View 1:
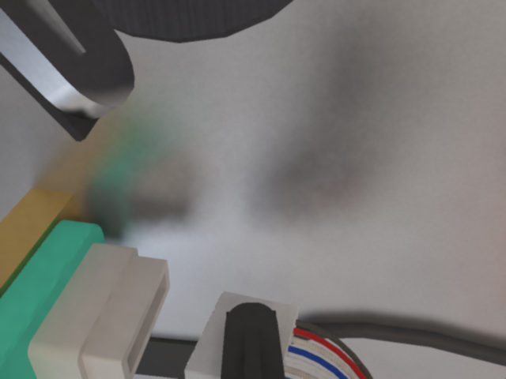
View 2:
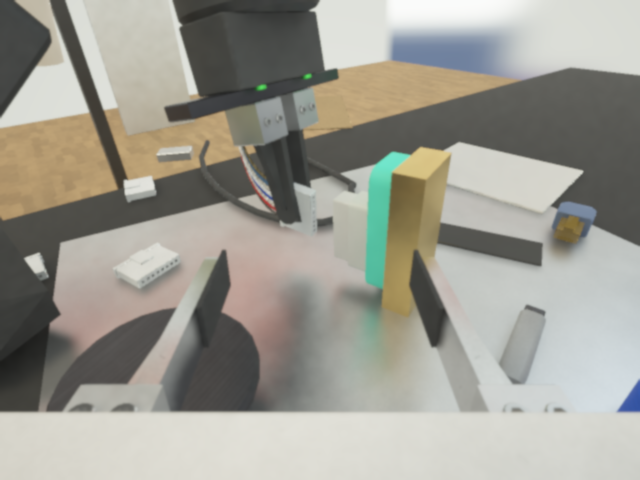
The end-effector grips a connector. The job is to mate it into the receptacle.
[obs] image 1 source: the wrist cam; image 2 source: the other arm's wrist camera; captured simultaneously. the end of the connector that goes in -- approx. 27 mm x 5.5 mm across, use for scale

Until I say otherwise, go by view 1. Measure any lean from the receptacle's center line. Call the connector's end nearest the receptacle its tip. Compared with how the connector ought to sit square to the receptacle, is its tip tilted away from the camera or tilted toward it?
Away from the camera
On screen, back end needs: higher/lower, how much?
Higher, 4°
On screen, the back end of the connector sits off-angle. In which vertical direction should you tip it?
Up
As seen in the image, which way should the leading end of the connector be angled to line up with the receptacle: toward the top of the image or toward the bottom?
bottom
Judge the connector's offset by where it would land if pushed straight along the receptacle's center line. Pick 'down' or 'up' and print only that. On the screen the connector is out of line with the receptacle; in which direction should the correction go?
up
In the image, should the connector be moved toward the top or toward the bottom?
Top
